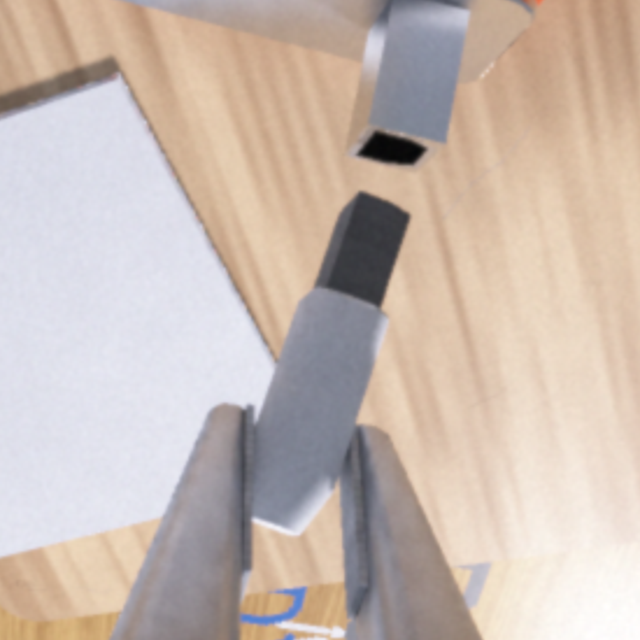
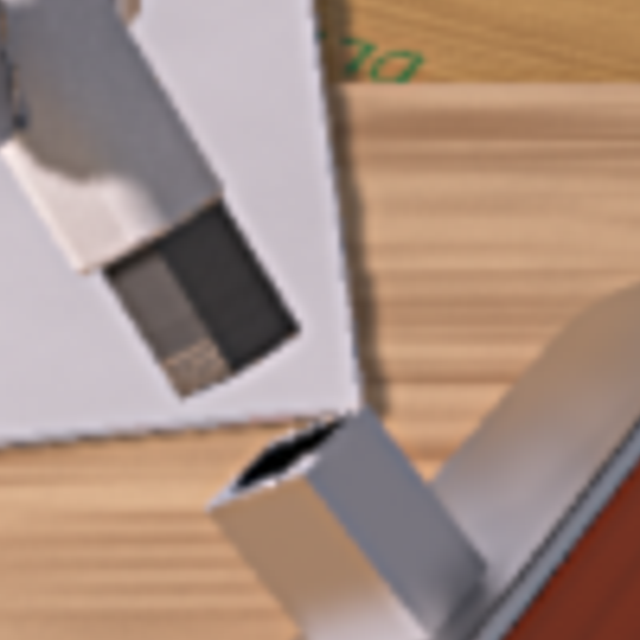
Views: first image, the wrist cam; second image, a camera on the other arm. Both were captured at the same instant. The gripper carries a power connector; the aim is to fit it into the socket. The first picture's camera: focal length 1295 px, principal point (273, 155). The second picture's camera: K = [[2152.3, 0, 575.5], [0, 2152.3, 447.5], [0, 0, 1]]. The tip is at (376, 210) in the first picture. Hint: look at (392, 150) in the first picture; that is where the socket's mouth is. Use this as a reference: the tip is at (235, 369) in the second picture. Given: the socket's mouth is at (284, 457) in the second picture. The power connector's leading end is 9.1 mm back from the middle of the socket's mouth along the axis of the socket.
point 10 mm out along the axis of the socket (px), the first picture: (379, 220)
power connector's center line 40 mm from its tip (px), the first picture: (276, 508)
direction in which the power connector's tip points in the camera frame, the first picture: [0.33, -0.89, 0.30]
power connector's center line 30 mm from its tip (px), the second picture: (52, 71)
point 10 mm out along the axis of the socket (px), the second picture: (217, 369)
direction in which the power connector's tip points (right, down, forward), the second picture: [0.49, 0.84, 0.21]
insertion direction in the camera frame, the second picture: [0.56, 0.77, 0.30]
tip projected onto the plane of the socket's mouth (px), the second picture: (297, 448)
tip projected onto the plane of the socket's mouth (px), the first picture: (389, 146)

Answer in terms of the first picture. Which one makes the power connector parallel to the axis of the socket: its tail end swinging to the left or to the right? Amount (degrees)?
right, 7.3 degrees

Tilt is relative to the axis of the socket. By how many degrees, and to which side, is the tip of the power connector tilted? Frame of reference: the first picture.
7.3° to the right

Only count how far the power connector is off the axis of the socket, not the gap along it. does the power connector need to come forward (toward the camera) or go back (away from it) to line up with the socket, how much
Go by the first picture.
back, 1 mm

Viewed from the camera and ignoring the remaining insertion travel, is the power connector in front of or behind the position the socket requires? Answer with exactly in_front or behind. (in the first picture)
in_front

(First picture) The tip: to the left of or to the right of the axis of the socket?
left

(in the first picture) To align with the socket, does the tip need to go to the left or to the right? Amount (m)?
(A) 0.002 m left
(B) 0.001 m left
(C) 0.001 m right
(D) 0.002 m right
C
